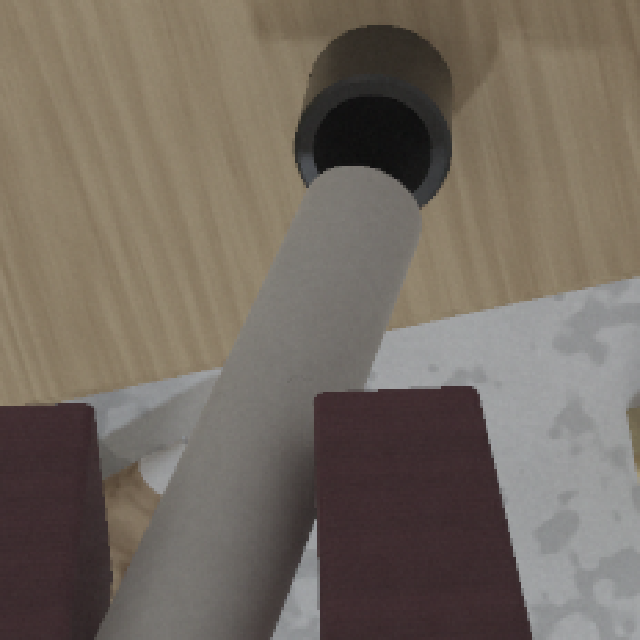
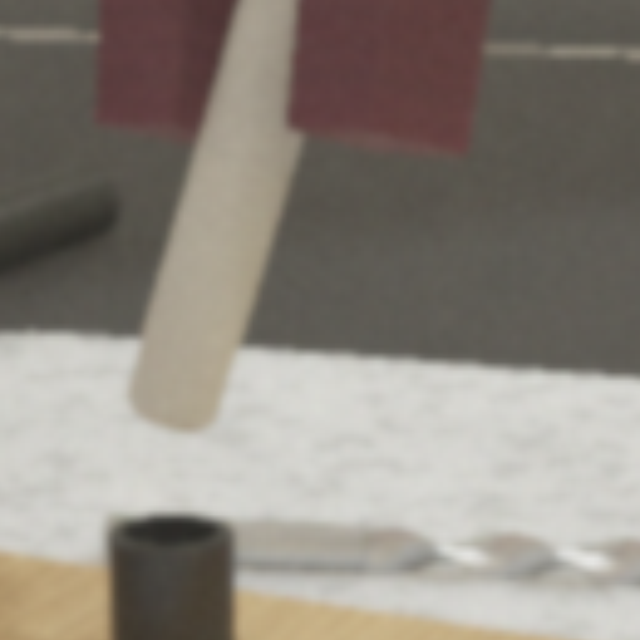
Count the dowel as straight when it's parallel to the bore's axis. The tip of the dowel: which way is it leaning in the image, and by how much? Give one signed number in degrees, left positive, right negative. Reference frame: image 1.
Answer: -10°
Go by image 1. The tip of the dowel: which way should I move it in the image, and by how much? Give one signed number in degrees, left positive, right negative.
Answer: 10°
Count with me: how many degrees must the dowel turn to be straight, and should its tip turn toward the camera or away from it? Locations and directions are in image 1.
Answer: 15 degrees, away from the camera.
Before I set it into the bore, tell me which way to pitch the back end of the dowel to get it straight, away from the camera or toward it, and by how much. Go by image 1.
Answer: Toward the camera by 15°
